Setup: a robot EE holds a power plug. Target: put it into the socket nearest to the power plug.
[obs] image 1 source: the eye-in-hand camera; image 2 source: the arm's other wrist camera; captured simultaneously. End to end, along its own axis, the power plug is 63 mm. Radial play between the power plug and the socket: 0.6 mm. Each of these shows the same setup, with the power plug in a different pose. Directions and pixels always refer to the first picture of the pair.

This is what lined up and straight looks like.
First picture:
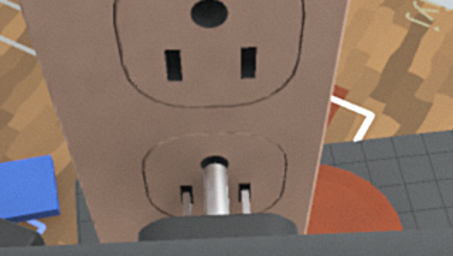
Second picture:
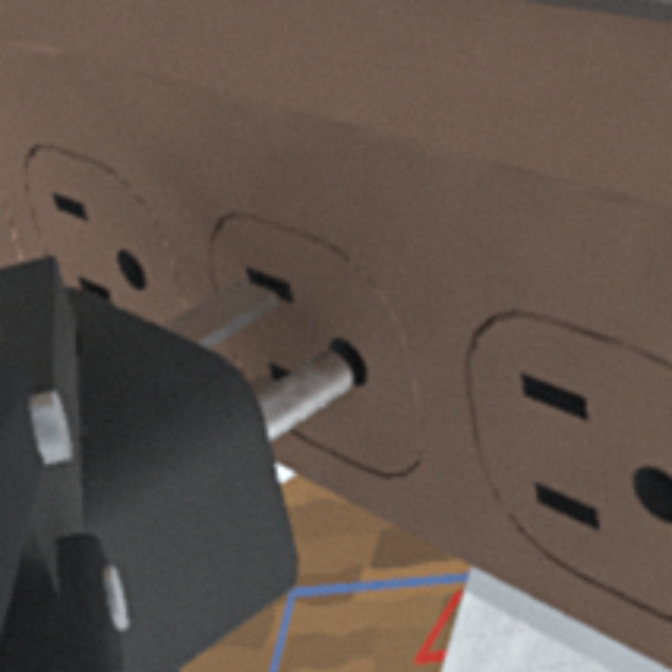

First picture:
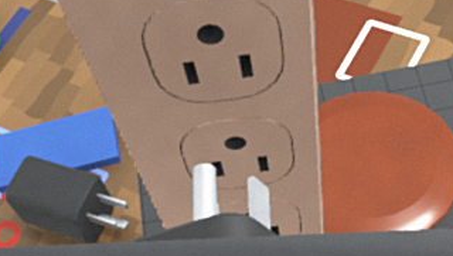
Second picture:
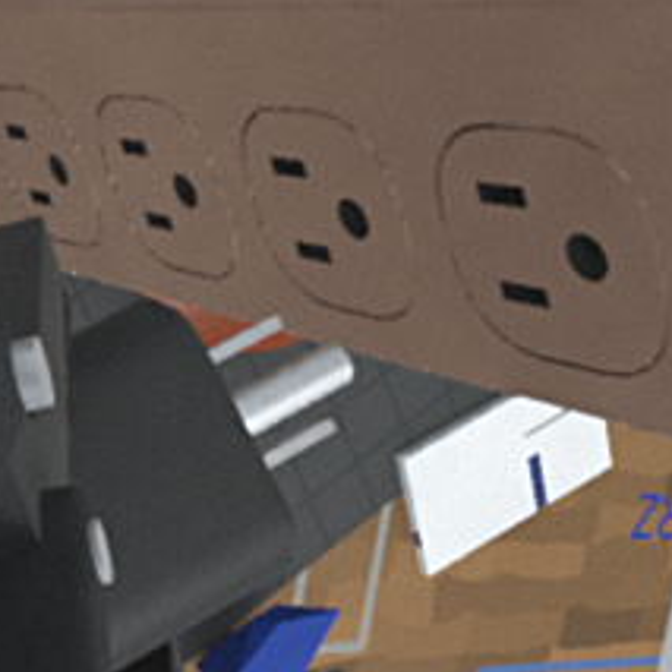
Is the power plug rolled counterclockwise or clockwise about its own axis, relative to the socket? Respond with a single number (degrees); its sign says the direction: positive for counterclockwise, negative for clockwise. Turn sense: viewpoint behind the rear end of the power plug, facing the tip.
23.5
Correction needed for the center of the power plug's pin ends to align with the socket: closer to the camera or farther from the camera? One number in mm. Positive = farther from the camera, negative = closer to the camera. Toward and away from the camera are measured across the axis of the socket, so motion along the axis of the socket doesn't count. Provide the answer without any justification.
-3.9
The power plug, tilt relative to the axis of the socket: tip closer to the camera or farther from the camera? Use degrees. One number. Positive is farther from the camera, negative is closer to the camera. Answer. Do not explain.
-3.4
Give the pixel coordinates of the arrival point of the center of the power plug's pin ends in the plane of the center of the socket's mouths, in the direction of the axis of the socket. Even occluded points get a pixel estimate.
(214, 66)
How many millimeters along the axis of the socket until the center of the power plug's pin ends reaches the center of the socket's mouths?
30.6 mm

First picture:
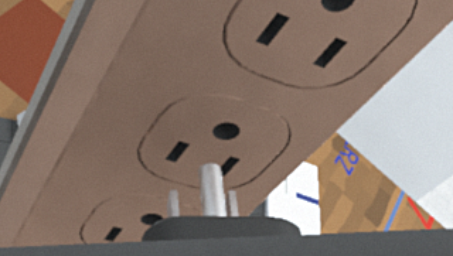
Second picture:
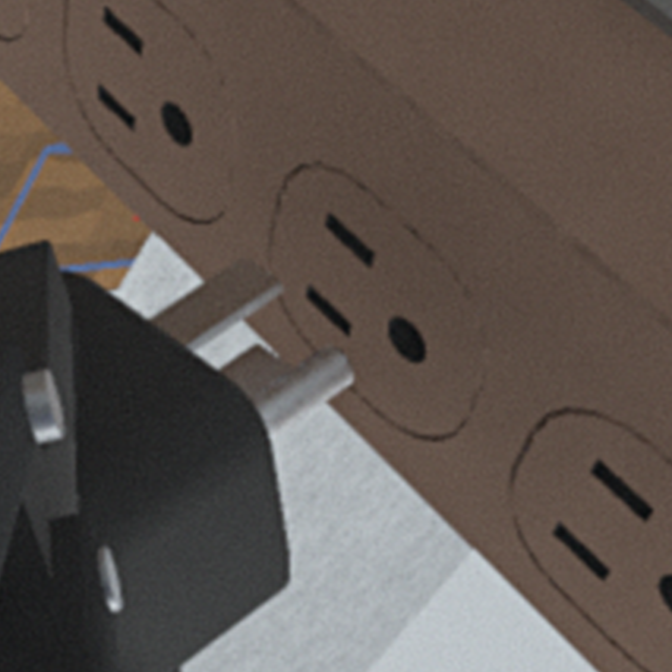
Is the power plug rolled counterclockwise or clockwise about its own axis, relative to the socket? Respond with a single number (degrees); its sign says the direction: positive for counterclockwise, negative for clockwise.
17.9
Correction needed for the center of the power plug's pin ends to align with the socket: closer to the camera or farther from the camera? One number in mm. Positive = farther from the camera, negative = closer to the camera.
1.3
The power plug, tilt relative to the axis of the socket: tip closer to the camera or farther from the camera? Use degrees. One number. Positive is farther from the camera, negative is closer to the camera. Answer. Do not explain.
-1.7
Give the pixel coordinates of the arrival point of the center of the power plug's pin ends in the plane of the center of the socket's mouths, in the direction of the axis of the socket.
(202, 143)
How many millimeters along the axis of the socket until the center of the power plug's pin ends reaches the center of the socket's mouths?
10.6 mm

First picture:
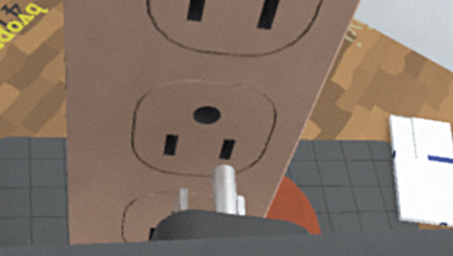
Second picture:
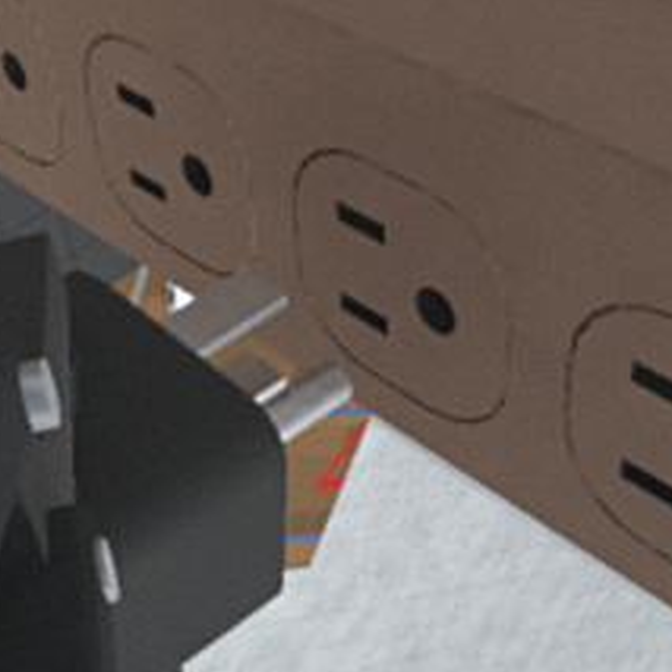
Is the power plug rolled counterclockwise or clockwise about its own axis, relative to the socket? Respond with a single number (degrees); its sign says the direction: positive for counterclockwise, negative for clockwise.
-6.5
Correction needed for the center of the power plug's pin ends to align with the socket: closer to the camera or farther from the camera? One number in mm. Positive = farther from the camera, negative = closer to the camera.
-2.9
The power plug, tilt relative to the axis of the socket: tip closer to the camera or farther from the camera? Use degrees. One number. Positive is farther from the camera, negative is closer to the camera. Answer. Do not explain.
0.6
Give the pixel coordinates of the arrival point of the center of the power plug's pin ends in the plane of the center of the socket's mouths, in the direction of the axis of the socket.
(212, 140)
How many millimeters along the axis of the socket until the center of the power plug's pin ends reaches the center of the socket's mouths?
11.9 mm

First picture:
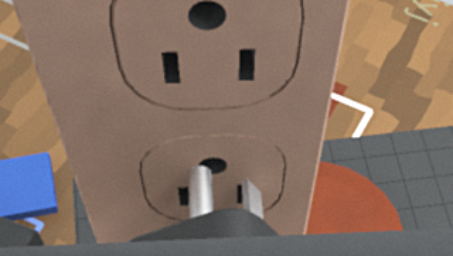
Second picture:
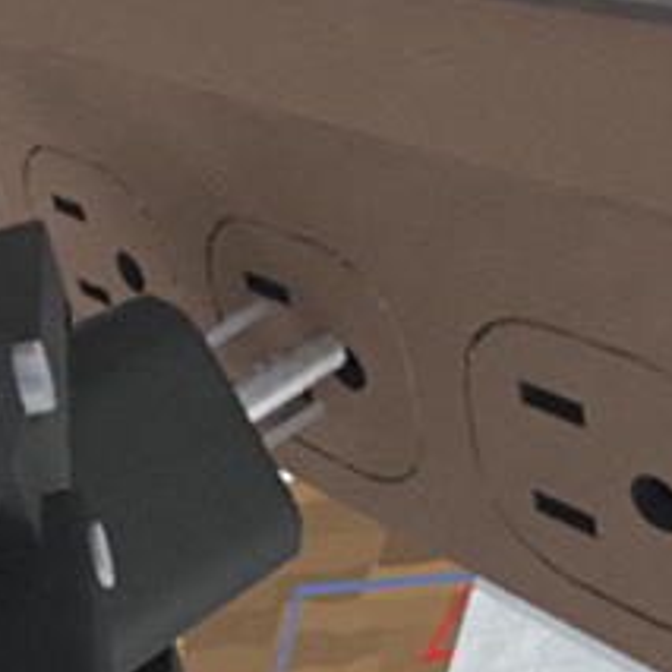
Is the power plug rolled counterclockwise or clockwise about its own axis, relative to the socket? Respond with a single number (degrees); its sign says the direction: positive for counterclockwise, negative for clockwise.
28.6
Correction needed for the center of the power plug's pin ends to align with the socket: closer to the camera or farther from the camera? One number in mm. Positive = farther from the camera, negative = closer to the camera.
-0.1
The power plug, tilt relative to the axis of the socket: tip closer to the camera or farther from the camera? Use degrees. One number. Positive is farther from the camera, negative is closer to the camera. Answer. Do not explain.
-0.9
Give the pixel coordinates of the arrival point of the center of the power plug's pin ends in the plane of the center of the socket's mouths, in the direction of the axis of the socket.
(213, 182)
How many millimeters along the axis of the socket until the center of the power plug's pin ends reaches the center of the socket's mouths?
0.3 mm
